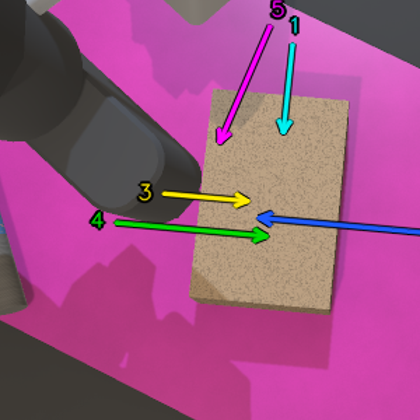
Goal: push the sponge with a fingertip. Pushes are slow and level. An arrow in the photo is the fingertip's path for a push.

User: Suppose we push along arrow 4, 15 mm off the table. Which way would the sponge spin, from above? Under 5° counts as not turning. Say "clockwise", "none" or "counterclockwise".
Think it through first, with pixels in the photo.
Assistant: The push goes from [116, 222] to [266, 236].
In the photo, it goes mostly right.
The center of mass is at [272, 203].
The push's line passes below the center of mass.
Pushing right, below the center of mass, turns it counterclockwise.
Answer: counterclockwise
